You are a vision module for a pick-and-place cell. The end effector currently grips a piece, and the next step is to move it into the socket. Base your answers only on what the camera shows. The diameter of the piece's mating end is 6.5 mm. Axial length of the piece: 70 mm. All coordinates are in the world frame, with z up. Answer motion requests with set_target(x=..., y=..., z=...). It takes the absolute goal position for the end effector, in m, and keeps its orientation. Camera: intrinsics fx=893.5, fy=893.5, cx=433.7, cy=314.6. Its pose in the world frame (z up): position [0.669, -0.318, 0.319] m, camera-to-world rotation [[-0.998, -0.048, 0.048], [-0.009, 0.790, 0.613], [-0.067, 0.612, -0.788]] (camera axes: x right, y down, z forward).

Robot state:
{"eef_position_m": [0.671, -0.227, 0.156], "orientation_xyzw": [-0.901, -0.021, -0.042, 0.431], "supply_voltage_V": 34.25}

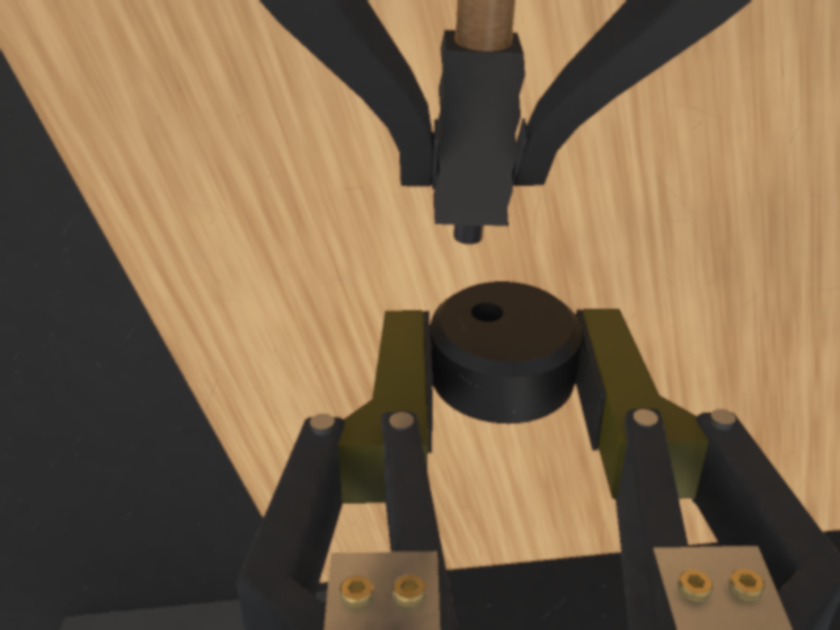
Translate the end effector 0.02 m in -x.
set_target(x=0.651, y=-0.227, z=0.156)
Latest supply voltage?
34.25 V
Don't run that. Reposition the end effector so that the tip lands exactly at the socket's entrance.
set_target(x=0.666, y=-0.207, z=0.155)
